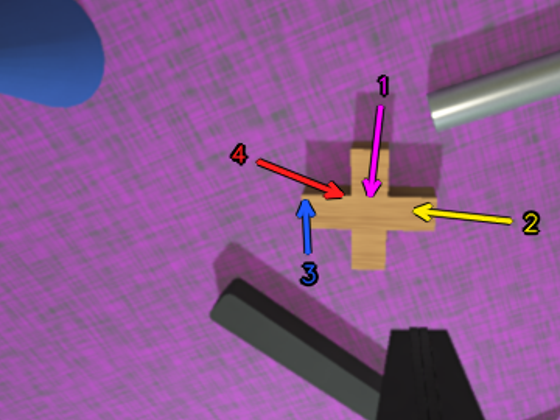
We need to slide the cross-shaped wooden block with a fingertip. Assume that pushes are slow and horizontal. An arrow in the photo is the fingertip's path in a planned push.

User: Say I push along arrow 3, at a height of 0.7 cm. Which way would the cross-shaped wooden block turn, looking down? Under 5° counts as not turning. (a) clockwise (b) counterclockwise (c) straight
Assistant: a
